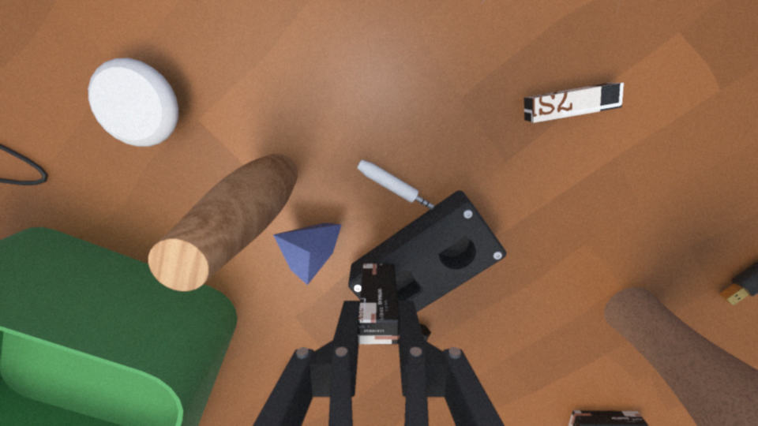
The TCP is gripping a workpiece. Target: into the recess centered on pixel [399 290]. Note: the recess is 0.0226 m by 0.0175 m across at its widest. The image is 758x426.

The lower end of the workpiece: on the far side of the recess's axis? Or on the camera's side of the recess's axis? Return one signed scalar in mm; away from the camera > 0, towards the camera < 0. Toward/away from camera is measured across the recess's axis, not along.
-15
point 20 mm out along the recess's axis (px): (401, 309)
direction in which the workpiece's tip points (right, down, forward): [0.00, -0.36, 0.93]
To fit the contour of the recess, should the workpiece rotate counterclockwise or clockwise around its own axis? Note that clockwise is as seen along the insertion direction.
counterclockwise
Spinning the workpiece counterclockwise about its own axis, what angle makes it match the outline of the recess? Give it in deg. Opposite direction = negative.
37
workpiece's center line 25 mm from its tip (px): (378, 296)
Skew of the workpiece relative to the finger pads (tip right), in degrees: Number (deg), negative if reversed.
0
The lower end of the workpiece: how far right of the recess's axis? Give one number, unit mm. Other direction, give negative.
-12
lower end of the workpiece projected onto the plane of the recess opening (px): (378, 270)
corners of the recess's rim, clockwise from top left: (376, 290), (406, 270), (422, 290), (393, 309)
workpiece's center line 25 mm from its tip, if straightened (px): (378, 296)
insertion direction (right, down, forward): [0.00, -0.36, 0.93]
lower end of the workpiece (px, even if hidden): (378, 273)
